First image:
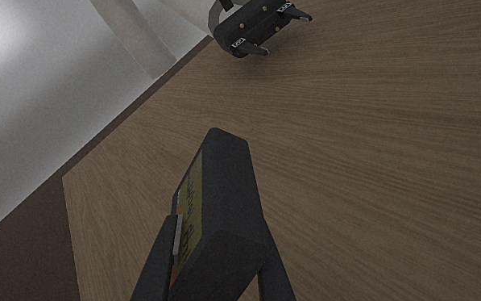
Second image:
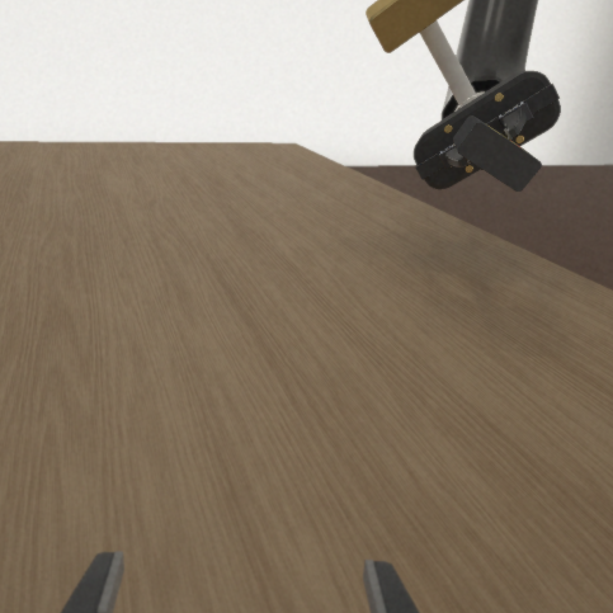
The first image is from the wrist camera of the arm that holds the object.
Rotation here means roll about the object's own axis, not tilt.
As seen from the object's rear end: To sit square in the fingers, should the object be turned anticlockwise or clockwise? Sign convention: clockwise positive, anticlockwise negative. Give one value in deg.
-25

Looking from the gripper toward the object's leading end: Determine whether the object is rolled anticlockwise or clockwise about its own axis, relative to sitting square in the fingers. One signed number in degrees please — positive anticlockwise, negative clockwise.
-25

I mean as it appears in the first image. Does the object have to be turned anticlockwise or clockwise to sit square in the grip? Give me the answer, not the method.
Anticlockwise
